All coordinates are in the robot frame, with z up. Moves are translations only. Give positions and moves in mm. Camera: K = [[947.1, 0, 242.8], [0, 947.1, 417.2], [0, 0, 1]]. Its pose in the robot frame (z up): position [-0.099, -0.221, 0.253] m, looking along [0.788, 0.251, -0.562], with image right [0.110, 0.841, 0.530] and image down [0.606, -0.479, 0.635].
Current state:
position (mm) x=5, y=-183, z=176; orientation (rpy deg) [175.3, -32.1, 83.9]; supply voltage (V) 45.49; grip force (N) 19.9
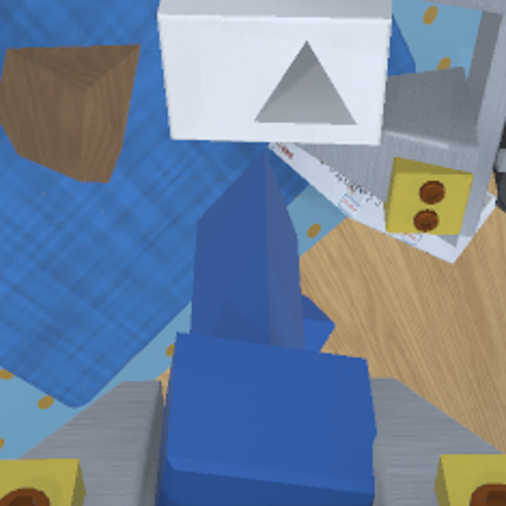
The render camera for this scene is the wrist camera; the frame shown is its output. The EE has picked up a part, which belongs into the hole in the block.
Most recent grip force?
19.9 N
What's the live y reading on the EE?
-183 mm
